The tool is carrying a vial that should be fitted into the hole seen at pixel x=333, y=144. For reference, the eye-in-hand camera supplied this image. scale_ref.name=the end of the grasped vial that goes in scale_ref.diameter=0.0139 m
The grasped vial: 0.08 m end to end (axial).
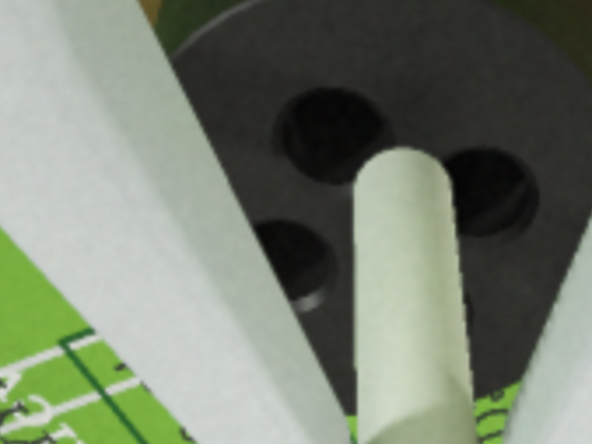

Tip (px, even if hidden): (402, 189)
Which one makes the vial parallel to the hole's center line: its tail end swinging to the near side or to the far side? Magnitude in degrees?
3° to the far side
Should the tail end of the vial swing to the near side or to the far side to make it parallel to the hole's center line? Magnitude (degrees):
3° to the far side
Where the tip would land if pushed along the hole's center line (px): (403, 151)
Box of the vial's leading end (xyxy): [359, 149, 445, 227]
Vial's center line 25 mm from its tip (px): (408, 289)
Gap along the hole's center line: 10.1 mm
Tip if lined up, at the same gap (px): (329, 183)
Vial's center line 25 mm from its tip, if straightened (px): (399, 296)
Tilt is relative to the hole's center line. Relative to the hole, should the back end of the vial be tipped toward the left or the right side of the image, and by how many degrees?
Toward the left side, 2 degrees
